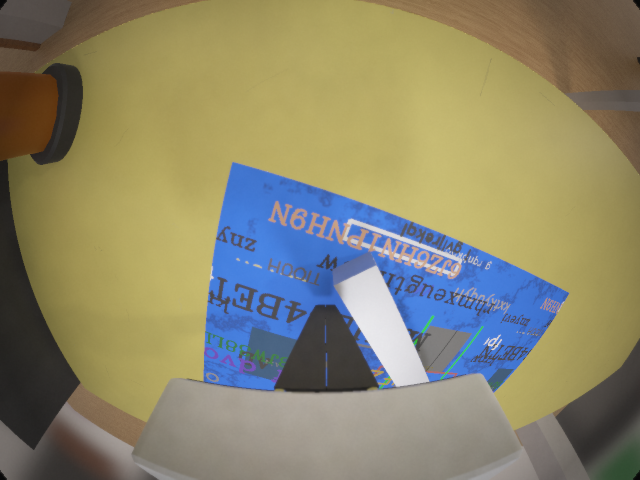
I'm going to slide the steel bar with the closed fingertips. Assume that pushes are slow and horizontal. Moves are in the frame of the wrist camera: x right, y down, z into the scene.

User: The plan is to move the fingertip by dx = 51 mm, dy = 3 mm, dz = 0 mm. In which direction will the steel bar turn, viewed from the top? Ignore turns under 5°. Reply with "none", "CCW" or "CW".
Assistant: CW
